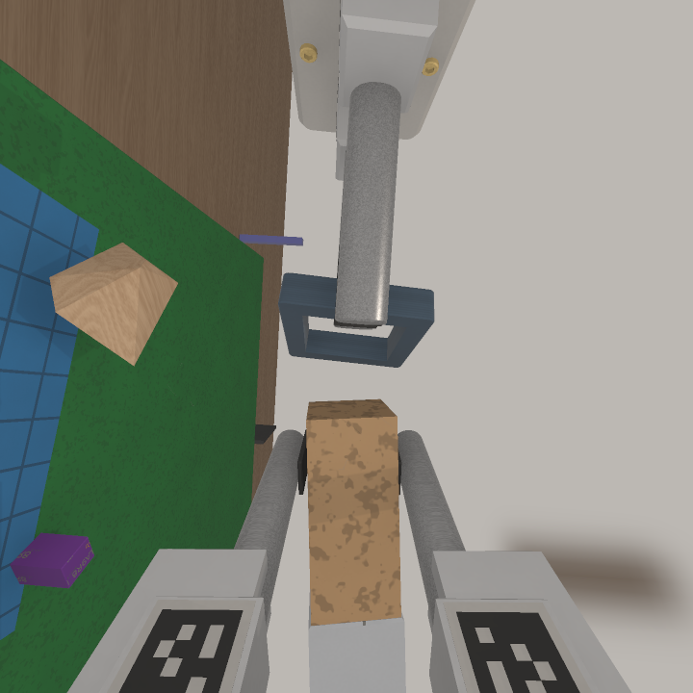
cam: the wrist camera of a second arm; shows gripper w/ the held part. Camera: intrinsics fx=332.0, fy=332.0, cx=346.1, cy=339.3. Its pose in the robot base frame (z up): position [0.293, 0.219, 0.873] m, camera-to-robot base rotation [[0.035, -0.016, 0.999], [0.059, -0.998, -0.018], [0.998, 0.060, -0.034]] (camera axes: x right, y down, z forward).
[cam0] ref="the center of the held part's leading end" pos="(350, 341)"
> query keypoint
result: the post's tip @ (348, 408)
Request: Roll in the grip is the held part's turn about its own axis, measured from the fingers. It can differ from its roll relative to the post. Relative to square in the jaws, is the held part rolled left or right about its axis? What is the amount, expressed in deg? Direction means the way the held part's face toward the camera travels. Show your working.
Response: Across its leading end, its midline runs from (284, 334) to (415, 348)
Square in the fingers, that would run from (284, 333) to (414, 348)
So it's rolled about 1° left
Final answer: 1° left
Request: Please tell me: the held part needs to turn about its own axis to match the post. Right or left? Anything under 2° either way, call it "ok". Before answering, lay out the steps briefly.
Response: Across its leading end, its midline runs from (284, 334) to (415, 348)
Matched to the post, that would run from (284, 333) to (414, 349)
So it's rolled about 1° left
Final answer: ok
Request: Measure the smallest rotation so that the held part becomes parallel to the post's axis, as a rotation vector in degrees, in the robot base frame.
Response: [-5, 2, 24]
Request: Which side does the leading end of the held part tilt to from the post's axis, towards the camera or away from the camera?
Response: towards
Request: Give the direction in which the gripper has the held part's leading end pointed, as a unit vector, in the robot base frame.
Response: [-0.41, -0.91, -0.02]
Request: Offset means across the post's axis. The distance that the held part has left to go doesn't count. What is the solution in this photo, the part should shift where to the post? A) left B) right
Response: A
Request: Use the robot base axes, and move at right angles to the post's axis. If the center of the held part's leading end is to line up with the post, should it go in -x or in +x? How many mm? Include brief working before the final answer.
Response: Move right ≈ -1.0 mm, along [0.03, 0.08, 1.00]
Move away from the camera ≈ 9.6 mm, along [1.00, 0.00, -0.03]
x: -1.0 × 0.03 + 9.6 × 1.0 = 9.6 mm
Final answer: 9.6 mm +x
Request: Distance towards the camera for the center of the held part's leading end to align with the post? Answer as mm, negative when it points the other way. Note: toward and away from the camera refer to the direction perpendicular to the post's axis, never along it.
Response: -9.6
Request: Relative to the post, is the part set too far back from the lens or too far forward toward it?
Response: Too far forward toward the lens, 9.6 mm.
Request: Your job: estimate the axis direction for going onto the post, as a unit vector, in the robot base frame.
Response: [0.00, -1.00, 0.08]
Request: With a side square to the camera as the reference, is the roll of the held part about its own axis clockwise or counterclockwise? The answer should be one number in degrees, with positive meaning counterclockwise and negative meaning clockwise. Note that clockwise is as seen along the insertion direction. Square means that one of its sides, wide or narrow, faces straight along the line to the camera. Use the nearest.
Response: 3
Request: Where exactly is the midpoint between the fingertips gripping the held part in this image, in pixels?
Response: (356, 325)
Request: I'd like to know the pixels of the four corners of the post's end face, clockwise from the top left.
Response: (308, 401), (380, 399), (397, 416), (306, 420)
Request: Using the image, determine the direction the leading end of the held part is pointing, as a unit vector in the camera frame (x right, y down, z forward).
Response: [-0.09, 0.92, -0.39]
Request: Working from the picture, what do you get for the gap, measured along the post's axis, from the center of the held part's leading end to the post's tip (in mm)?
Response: 20.0
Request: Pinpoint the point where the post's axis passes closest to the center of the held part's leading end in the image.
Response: (346, 340)
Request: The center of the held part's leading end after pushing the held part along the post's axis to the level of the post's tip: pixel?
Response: (351, 416)
